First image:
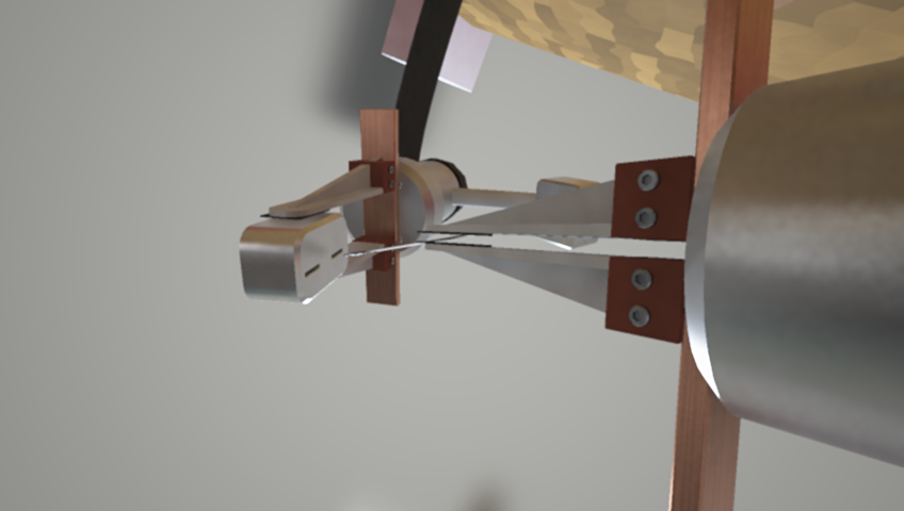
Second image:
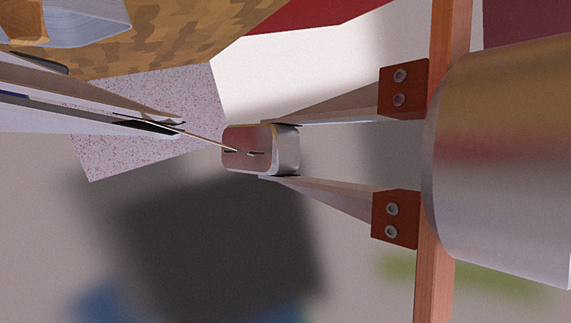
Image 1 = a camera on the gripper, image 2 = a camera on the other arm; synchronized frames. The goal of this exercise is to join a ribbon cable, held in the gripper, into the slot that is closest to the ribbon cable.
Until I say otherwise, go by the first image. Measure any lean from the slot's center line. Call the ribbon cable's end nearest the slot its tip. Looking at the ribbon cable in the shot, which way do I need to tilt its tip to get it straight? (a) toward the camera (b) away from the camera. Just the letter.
a

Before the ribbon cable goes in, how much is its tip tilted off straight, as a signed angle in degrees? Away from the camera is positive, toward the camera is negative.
+11°

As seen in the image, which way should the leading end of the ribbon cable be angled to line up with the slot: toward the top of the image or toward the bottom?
top

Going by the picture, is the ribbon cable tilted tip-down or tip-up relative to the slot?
tip-down

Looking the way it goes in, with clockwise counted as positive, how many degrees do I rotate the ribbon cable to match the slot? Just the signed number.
-14

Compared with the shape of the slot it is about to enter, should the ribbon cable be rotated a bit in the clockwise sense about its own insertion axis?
No
